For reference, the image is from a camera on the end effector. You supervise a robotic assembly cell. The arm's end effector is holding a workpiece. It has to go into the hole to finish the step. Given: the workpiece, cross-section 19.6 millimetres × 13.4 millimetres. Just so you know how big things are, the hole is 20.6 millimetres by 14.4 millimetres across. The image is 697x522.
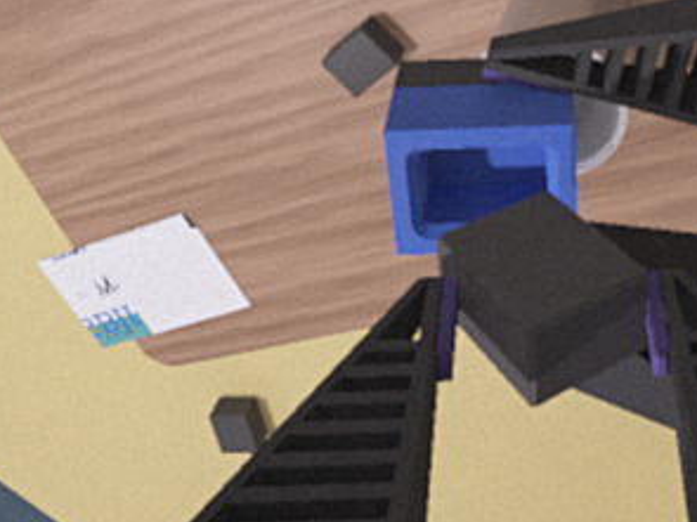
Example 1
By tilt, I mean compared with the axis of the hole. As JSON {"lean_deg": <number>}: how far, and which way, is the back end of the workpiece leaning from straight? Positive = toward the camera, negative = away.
{"lean_deg": 3.2}

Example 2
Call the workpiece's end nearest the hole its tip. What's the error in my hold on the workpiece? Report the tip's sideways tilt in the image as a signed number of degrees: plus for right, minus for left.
-33.4°

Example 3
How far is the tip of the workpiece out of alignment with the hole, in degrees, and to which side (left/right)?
33.4 degrees, left

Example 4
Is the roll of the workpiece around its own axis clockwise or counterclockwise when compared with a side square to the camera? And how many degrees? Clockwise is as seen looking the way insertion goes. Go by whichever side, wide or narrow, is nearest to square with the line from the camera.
32.8° clockwise
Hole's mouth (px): (483, 191)
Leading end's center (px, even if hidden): (494, 246)
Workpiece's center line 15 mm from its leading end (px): (552, 302)
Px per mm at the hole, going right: 6.3
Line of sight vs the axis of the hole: 34.8°
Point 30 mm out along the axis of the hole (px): (475, 321)
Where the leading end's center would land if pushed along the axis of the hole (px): (497, 190)
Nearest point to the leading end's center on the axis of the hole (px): (479, 248)
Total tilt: 33.5°
